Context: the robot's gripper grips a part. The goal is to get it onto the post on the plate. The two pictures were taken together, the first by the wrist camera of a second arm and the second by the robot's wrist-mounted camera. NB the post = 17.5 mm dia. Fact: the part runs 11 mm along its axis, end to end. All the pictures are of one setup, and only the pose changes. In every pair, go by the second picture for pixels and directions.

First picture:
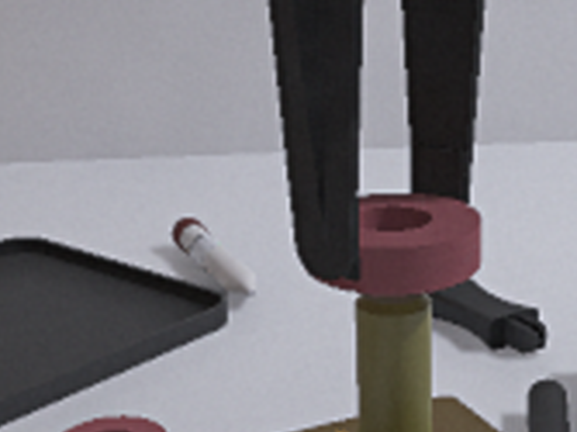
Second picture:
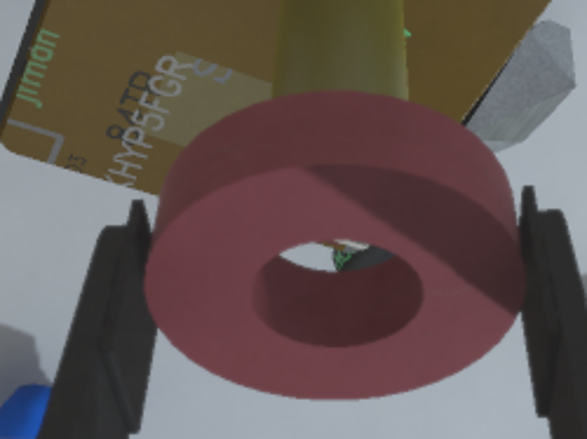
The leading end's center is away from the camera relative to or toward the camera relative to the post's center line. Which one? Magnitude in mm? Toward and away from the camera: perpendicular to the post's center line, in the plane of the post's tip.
0.0 mm
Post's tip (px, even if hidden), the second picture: (339, 173)

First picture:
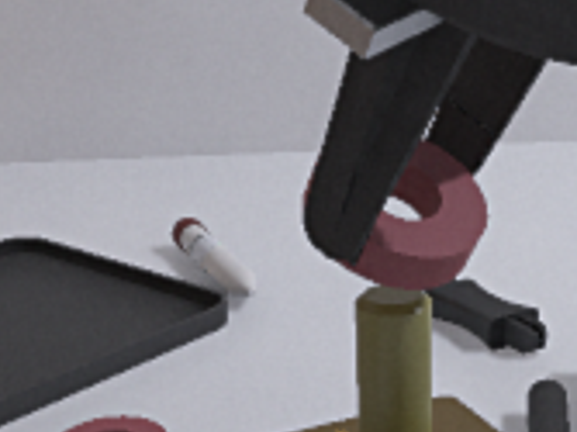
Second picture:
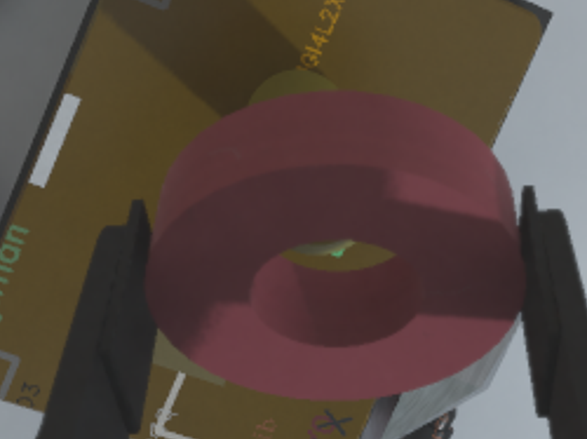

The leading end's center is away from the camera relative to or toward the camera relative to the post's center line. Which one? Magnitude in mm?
1.5 mm toward
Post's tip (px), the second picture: (320, 194)

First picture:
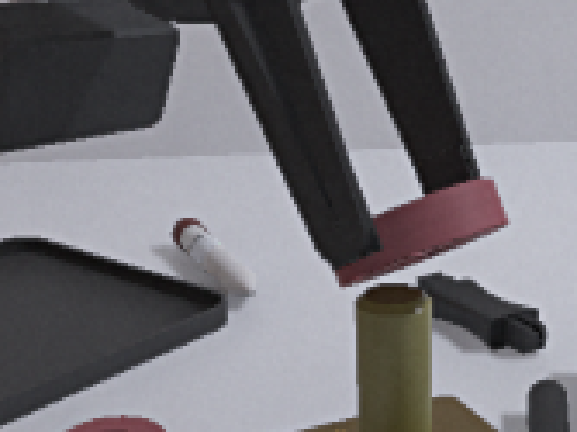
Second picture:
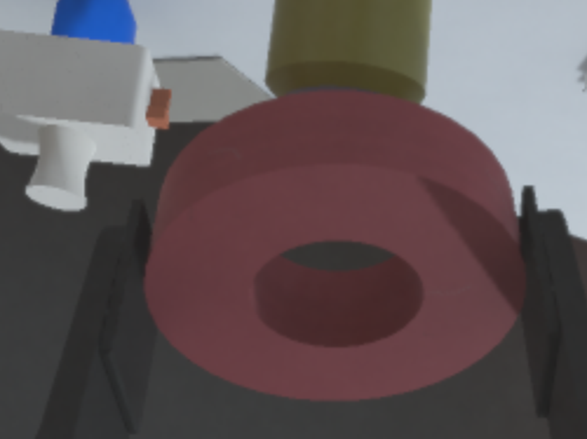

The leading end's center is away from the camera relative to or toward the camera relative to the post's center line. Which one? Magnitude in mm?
8.7 mm away
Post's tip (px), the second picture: (343, 106)
